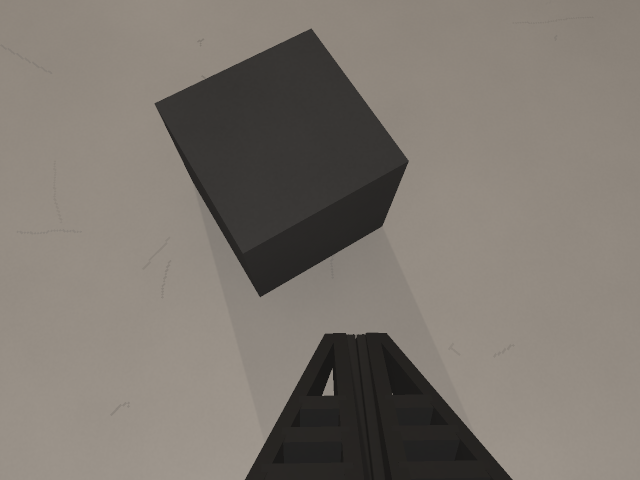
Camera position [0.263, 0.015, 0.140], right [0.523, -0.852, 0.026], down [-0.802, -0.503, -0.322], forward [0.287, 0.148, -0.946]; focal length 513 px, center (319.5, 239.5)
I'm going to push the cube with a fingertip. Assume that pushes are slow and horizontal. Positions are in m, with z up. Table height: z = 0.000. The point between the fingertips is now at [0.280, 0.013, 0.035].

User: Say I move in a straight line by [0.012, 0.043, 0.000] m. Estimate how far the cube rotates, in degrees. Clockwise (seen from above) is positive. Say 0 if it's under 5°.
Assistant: 33
